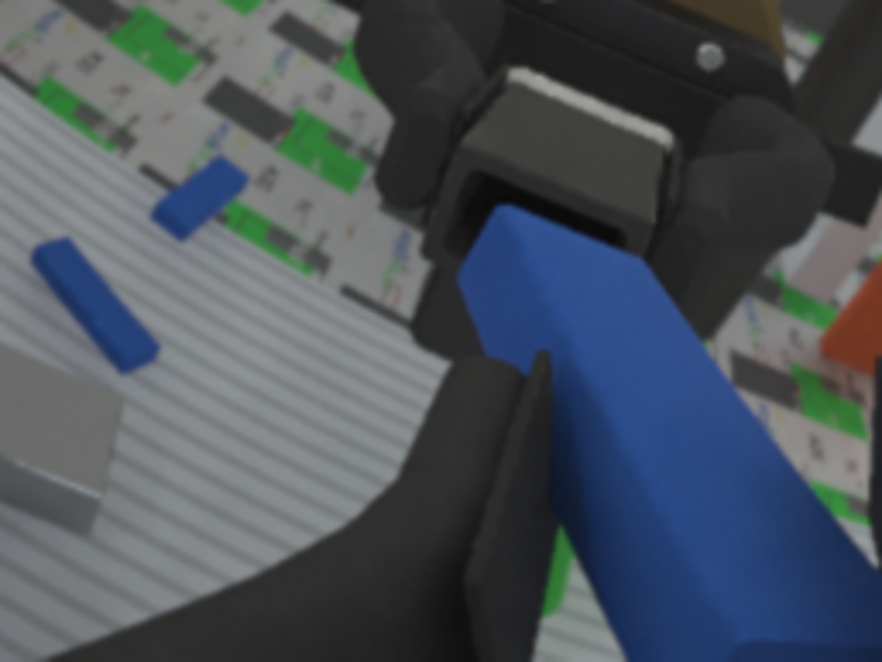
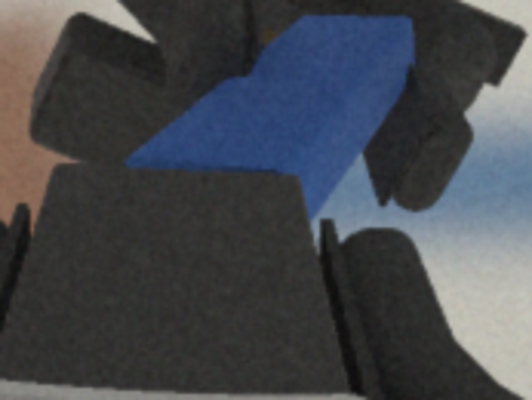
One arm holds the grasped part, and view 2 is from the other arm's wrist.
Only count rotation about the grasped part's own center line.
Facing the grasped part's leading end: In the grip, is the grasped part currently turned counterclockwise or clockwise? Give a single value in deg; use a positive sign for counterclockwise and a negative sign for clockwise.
33
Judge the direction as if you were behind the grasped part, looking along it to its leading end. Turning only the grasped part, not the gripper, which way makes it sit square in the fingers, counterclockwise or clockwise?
Counterclockwise
